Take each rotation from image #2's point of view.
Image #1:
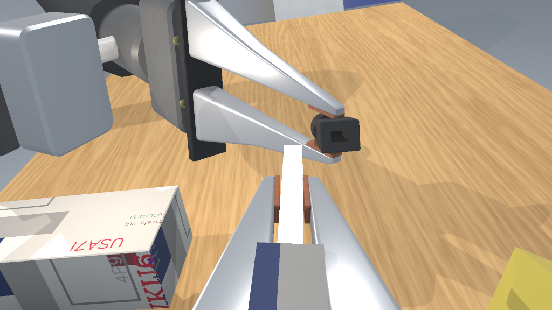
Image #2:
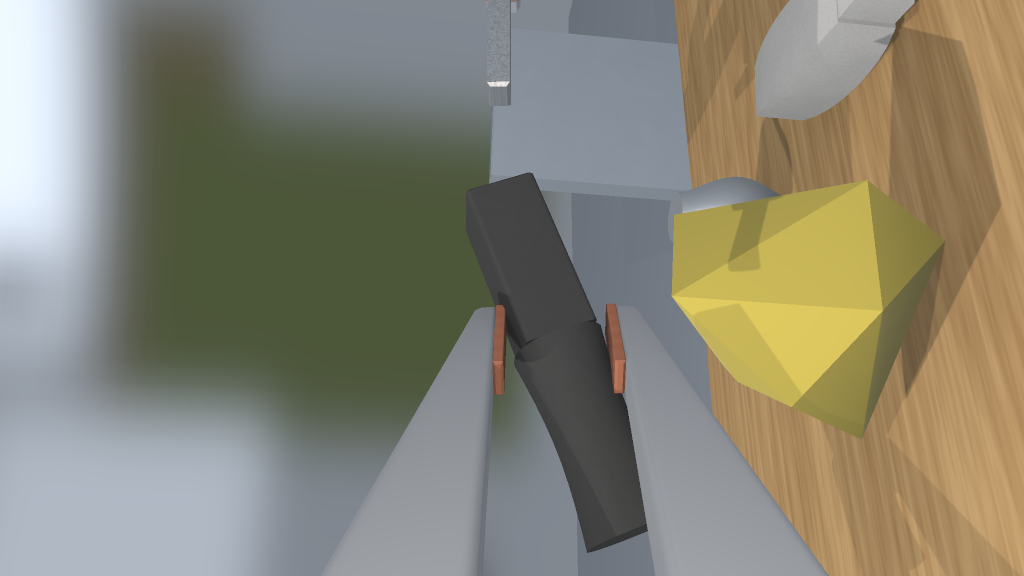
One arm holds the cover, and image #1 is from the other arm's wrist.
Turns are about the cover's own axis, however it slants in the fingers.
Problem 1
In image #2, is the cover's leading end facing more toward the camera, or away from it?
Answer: away
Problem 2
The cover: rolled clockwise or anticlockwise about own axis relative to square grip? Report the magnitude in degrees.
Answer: clockwise, 5 degrees
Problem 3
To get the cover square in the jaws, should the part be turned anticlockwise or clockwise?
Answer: anticlockwise
